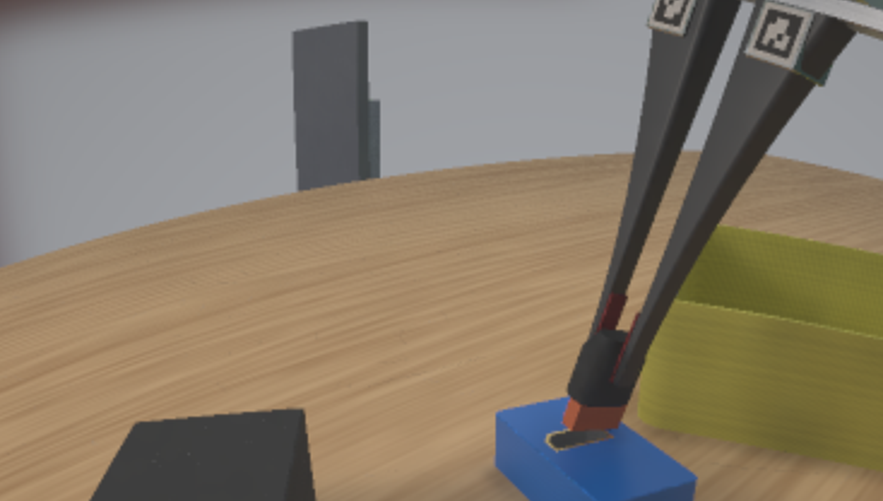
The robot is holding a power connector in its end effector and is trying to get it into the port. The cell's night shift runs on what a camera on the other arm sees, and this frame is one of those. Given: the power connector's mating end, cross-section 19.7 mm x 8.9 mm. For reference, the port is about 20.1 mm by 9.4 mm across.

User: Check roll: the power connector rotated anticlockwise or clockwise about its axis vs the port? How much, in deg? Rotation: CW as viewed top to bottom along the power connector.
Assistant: 3° anticlockwise
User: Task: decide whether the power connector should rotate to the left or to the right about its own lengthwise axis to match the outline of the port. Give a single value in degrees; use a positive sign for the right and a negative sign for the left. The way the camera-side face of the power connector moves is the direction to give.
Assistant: -3
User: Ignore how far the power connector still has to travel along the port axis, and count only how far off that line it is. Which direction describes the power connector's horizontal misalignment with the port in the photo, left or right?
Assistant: Right
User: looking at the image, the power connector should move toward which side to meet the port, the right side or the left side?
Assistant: the left side
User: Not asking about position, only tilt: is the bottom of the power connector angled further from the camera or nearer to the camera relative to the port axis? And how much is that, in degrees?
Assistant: 1° further
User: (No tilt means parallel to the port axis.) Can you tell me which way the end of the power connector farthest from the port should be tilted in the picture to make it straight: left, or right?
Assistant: Left
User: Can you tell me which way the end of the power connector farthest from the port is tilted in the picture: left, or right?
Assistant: Right
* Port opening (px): [576, 436]
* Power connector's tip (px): [587, 423]
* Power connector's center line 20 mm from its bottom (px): [607, 369]
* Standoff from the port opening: 3 mm
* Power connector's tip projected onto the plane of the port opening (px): [586, 430]
